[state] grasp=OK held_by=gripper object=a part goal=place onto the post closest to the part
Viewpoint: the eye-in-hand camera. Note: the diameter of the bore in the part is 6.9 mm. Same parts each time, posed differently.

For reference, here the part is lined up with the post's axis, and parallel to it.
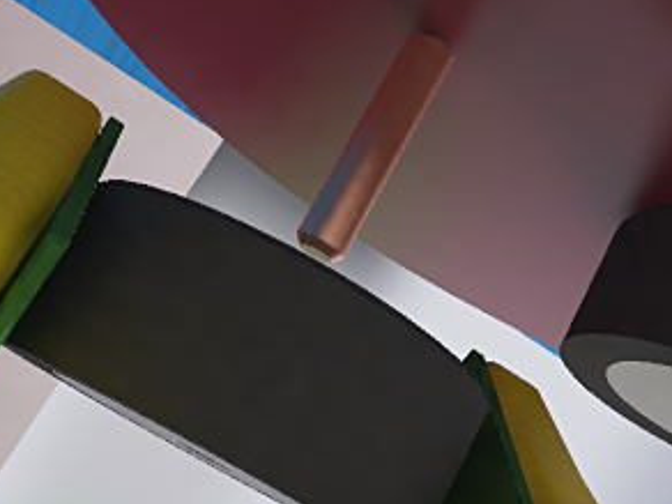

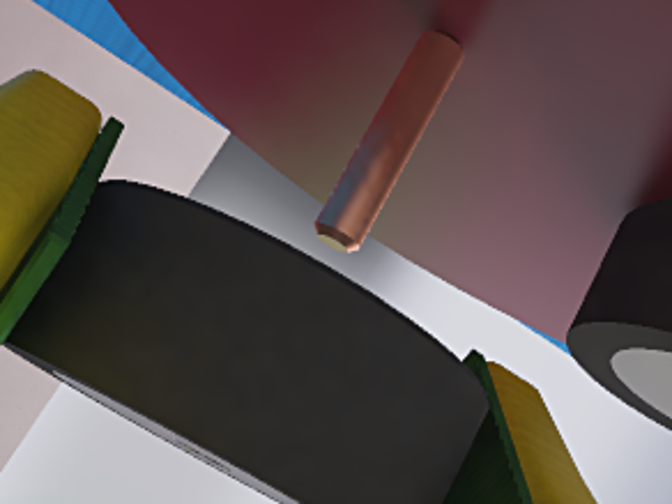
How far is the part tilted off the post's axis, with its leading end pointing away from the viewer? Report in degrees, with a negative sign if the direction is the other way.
0
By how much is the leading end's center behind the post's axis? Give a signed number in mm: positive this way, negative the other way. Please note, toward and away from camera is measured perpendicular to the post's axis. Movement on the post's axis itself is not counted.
-4.1
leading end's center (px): [289, 299]
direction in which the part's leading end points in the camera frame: [0.47, -0.85, 0.25]

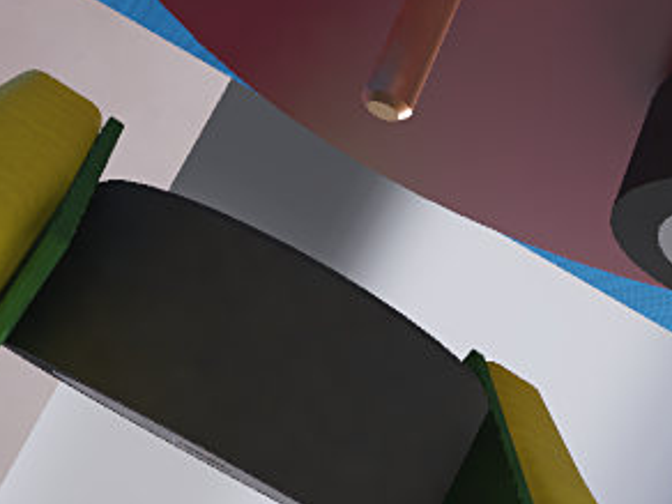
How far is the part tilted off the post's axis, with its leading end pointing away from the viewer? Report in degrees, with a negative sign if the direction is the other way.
-2
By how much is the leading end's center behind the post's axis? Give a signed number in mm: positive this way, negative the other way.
3.0
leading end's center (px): [288, 300]
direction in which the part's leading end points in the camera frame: [0.47, -0.85, 0.25]
